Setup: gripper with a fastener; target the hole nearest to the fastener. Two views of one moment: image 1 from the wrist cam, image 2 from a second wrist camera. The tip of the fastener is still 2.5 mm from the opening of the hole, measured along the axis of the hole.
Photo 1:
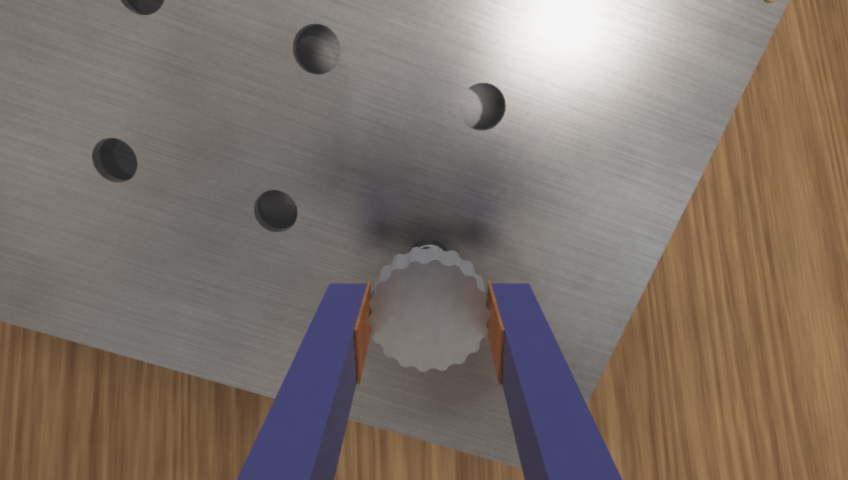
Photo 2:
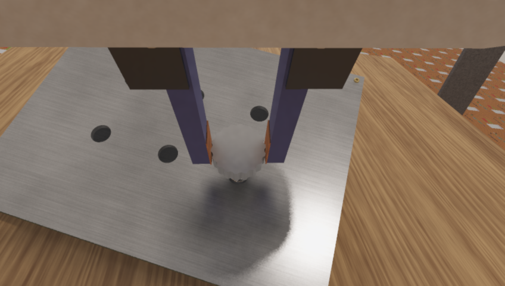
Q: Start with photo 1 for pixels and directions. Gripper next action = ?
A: It's lined up and straight, so push it straight in.

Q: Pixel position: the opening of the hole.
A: [428, 259]

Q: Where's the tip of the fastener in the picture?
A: [429, 262]

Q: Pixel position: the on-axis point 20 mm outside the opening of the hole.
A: [428, 284]

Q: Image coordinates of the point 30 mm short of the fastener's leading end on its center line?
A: [429, 304]

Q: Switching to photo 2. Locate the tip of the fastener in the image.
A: [238, 173]

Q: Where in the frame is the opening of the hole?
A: [238, 174]

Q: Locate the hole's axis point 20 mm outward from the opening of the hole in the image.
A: [238, 162]

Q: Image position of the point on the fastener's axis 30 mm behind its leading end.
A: [238, 153]

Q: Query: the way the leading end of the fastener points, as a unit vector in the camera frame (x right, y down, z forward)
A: [-0.04, 0.44, 0.90]

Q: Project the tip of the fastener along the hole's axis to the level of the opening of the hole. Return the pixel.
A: [238, 174]

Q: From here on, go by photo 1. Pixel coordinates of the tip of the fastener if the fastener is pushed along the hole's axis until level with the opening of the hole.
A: [429, 259]

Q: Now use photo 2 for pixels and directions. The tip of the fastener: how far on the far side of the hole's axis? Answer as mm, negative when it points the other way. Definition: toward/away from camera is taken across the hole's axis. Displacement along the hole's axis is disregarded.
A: 0.0
